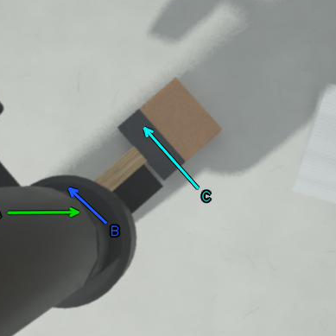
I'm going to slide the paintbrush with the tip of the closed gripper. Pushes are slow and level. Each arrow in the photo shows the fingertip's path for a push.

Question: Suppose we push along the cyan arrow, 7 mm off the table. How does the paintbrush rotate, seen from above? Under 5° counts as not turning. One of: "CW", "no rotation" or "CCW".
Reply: CCW
